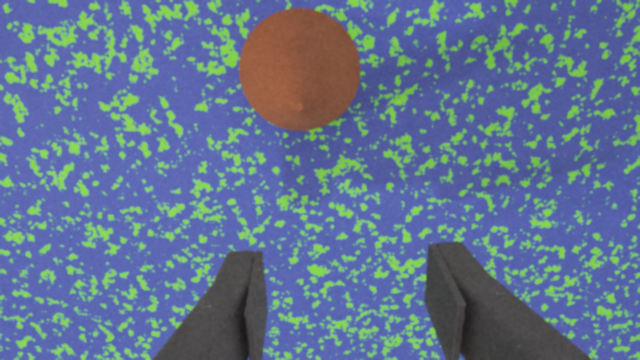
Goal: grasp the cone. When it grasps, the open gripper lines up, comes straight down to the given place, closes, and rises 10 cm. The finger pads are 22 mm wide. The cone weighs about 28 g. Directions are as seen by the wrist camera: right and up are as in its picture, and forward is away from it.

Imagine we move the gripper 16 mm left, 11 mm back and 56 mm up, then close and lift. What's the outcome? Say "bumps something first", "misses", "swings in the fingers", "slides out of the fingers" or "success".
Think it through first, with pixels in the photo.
Open fingertips: (206, 97) and (379, 91)
Their height above the table: 44 mm
Way in: clear.
The fingers overlap it by 9 mm from their tips.
Width at the pads: 8 mm
Once gripped, the pads press on it about 25° from head-on.
Weight: about 28 g
Center of mass: (300, 79), 0 mm horizontally from the middle of where it's gripped
The pads can hold that.
Answer: success

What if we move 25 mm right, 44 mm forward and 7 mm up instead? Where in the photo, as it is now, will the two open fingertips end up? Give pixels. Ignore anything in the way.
(338, 239) and (461, 234)

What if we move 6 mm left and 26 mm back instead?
(230, 301) and (424, 293)

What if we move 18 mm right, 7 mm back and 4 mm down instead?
(322, 298) and (490, 290)
